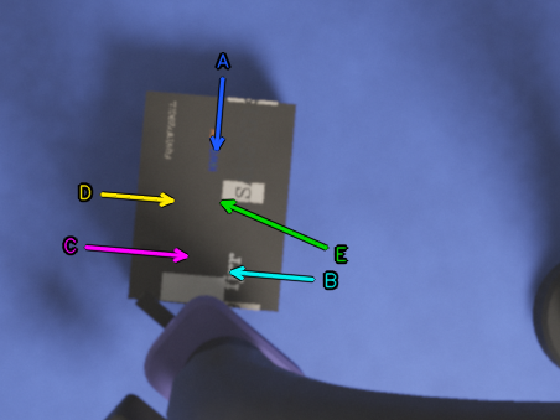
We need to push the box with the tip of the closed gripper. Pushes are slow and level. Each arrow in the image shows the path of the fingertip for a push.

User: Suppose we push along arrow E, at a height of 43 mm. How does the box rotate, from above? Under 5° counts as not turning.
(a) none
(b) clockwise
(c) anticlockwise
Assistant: a
